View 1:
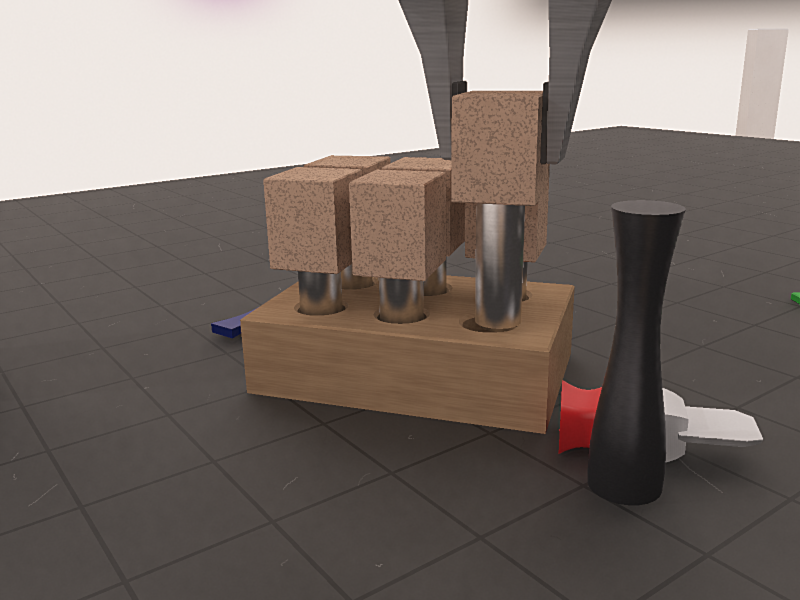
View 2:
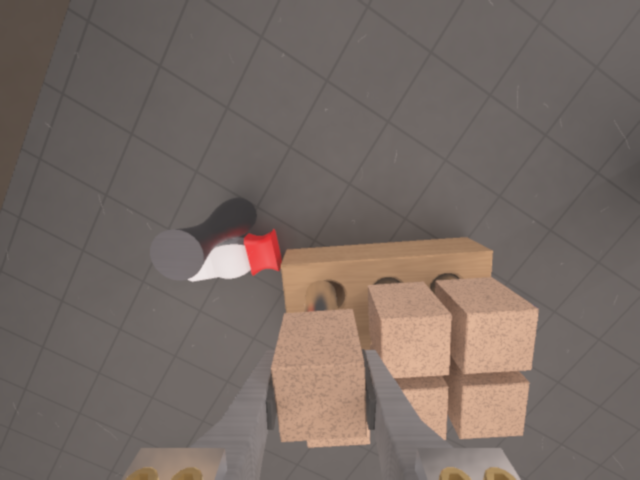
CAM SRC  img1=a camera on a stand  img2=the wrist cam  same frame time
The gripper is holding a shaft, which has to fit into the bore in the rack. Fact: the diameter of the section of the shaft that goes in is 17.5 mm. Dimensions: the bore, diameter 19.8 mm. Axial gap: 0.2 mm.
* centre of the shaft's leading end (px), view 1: (498, 325)
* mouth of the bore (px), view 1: (487, 322)
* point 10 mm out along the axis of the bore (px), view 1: (488, 297)
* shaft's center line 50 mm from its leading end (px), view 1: (500, 194)
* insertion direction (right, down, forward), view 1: [0.02, 0.95, 0.32]
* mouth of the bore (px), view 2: (328, 297)
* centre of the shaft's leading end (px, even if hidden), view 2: (320, 292)
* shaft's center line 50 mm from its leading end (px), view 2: (320, 341)
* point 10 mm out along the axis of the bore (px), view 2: (329, 304)
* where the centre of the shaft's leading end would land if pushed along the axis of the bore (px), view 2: (320, 292)
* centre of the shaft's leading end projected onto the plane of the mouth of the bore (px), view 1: (497, 325)

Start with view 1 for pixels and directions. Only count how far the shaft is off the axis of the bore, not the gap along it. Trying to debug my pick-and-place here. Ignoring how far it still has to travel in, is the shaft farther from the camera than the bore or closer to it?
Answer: Closer

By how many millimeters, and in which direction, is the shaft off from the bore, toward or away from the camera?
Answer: 4 mm toward the camera

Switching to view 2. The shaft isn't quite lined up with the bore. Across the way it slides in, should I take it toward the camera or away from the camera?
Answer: away
